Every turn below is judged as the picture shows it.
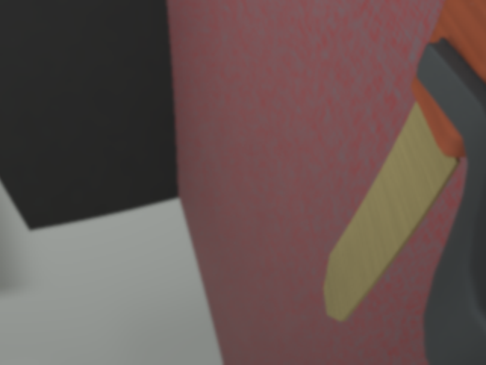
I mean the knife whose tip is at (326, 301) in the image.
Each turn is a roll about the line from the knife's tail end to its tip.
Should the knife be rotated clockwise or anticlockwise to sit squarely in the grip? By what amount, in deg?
Anticlockwise, 12.1°
